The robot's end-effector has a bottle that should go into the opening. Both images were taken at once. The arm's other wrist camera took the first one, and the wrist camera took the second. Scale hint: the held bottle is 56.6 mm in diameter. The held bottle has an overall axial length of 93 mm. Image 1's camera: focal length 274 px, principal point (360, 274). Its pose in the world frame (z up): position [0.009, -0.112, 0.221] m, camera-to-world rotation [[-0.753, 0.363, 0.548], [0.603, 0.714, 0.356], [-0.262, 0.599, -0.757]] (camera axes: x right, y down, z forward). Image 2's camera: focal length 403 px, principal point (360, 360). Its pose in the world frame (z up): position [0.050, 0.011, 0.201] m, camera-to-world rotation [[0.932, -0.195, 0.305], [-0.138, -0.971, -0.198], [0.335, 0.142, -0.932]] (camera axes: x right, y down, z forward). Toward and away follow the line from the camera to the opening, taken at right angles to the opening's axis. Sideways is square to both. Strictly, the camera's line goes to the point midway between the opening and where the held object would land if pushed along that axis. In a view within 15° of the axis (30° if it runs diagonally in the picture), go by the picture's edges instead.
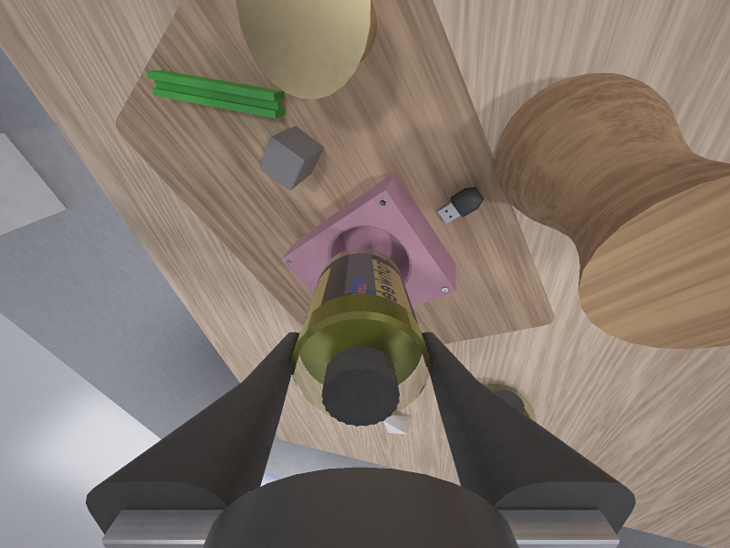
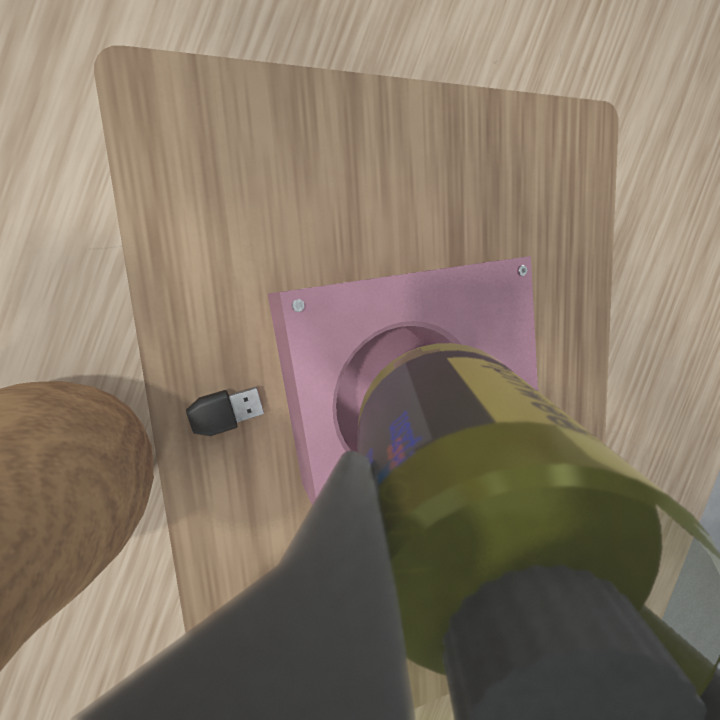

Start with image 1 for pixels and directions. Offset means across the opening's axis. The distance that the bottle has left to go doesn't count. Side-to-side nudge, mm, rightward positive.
-1.4 mm
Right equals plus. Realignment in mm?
-1.4 mm
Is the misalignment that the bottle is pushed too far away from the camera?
No
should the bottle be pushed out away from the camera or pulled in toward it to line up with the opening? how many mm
pushed out away from the camera, 2.0 mm
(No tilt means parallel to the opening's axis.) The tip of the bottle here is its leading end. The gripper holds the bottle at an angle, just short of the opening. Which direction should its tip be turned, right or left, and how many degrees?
Right, 9 degrees
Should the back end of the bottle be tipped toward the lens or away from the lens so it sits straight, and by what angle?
Away from the lens, 19°
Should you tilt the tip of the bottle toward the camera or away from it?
toward
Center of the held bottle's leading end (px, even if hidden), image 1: (360, 287)
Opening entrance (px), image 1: (368, 264)
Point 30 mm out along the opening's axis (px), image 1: (357, 289)
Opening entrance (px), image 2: (410, 401)
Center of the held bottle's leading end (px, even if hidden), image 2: (441, 423)
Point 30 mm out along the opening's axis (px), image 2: (450, 423)
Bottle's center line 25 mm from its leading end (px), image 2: (457, 459)
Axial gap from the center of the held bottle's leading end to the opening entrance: 28.5 mm
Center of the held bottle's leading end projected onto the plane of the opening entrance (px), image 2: (404, 403)
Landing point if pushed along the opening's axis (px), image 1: (370, 263)
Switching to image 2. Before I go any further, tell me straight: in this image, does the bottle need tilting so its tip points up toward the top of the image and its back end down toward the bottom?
No
